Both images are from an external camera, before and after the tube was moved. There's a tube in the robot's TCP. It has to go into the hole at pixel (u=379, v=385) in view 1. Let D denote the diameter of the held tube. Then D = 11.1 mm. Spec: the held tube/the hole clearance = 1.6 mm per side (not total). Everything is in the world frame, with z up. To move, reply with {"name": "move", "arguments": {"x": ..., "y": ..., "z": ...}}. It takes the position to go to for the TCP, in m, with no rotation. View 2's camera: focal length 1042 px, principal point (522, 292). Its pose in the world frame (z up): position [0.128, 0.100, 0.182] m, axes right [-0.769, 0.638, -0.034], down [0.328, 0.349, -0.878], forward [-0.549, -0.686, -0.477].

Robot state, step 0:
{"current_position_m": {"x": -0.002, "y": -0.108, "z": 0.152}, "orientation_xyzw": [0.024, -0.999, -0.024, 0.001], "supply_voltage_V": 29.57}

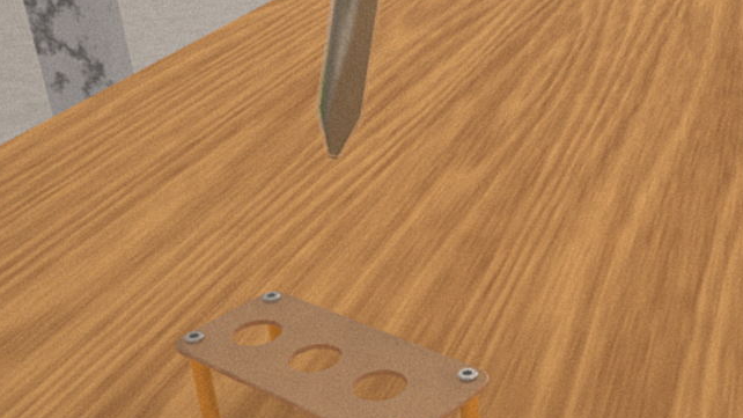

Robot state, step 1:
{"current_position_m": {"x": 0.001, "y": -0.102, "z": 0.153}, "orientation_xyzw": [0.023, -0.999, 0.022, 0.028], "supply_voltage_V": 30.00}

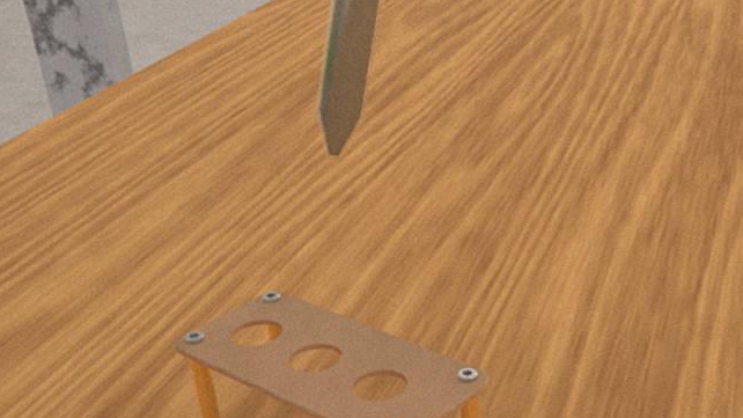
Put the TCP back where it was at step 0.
{"name": "move", "arguments": {"x": -0.002, "y": -0.108, "z": 0.152}}
